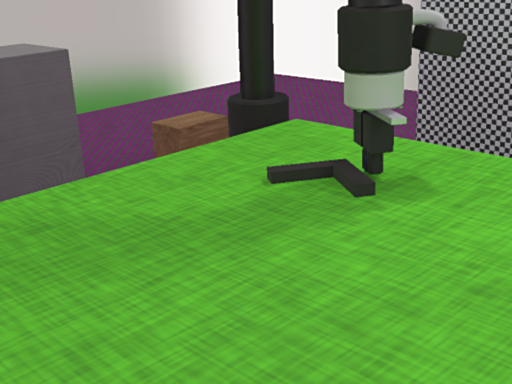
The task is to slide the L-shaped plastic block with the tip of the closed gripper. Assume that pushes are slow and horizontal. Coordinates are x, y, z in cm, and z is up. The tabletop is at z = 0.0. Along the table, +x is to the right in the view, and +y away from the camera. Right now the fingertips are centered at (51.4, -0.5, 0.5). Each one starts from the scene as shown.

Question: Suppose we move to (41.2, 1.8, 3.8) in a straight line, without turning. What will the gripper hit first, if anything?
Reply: The L-shaped plastic block

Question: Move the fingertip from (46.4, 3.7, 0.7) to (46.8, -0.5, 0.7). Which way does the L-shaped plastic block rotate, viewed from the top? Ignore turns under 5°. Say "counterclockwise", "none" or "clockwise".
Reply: none

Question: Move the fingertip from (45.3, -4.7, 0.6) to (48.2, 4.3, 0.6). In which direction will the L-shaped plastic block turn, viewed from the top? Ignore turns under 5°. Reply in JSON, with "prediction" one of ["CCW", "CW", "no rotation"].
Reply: {"prediction": "CW"}

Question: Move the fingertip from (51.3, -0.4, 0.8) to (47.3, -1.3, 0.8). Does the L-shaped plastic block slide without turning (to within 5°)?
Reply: Yes

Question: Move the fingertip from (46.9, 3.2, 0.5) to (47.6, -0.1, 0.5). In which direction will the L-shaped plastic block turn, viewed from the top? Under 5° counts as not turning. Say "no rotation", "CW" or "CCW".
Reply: CW
